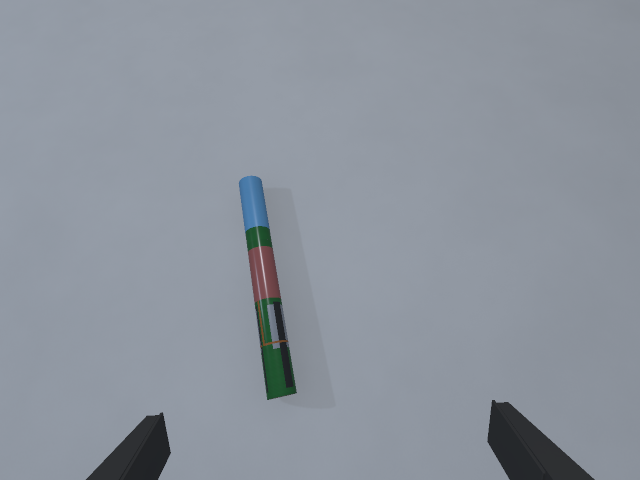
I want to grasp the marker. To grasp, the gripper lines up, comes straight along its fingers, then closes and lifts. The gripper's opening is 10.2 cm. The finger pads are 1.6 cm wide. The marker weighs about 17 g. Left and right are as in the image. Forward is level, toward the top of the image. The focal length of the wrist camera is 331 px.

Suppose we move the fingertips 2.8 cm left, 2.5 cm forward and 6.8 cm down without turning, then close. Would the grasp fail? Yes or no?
No

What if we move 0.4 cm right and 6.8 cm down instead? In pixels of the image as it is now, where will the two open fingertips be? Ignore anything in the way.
(234, 418) and (437, 410)

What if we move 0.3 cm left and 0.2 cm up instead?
(154, 433) and (483, 421)

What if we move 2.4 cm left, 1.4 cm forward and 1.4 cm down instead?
(128, 386) and (400, 375)

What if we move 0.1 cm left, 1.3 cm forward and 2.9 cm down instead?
(202, 390) and (448, 380)

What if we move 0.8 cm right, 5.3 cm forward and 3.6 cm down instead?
(236, 297) and (448, 289)

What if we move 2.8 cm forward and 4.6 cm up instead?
(101, 313) and (554, 296)

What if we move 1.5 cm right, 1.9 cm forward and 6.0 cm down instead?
(256, 376) and (458, 368)
